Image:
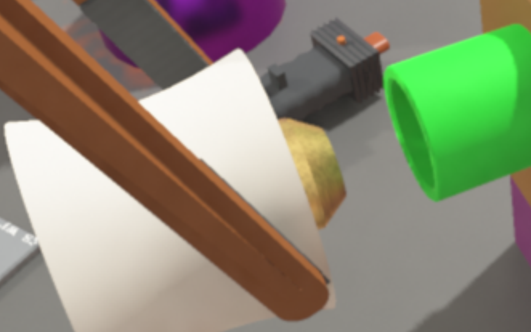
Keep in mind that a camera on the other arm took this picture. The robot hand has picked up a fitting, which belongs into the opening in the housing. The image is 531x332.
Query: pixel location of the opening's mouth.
[410, 135]
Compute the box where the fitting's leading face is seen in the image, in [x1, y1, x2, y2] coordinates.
[319, 128, 346, 197]
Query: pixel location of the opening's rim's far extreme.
[400, 138]
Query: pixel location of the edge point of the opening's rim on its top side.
[390, 81]
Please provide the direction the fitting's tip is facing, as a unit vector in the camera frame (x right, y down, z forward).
[0.89, -0.34, 0.30]
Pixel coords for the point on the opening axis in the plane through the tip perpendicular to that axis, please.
[332, 163]
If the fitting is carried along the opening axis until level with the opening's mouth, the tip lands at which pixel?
[410, 135]
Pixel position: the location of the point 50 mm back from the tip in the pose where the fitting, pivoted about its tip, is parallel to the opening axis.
[67, 257]
